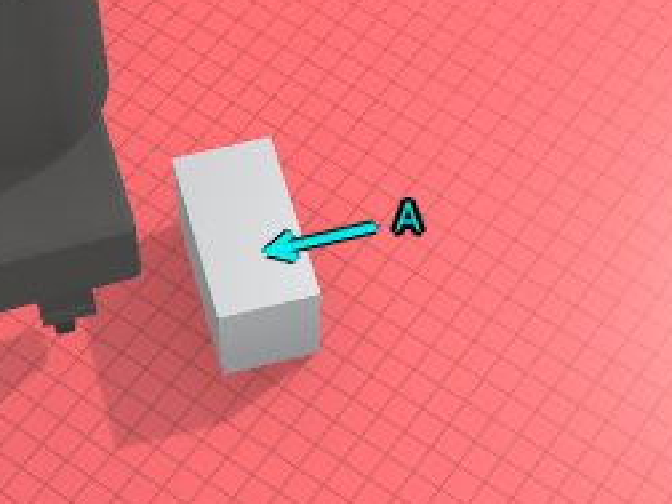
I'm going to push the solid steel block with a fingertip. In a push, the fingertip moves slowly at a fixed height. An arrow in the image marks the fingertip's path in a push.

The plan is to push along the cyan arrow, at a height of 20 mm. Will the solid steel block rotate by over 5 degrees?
No.
